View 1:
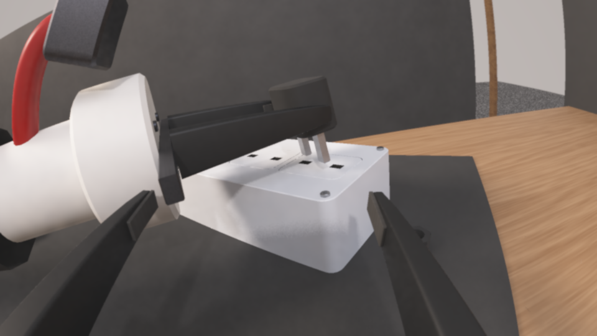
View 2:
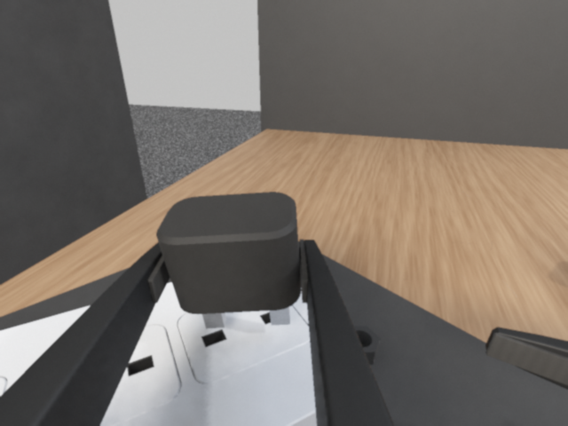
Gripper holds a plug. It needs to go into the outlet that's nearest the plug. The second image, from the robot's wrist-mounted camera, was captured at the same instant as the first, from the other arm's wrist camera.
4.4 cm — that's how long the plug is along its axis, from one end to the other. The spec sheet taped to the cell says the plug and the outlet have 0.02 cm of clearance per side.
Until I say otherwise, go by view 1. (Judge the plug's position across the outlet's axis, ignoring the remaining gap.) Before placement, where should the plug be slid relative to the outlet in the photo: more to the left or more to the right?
It should be slid more to the right.
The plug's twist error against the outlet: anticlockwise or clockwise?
The twist error is clockwise.
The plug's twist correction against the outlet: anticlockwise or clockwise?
The twist correction is anticlockwise.
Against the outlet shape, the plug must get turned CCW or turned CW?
CCW
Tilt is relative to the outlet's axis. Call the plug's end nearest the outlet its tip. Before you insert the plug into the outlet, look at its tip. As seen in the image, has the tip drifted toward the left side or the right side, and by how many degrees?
The right side, 6.9 degrees
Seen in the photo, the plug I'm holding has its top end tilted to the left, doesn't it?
Yes
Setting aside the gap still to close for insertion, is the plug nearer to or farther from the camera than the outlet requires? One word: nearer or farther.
nearer
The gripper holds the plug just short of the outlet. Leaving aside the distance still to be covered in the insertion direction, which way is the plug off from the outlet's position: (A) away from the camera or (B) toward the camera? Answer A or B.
B
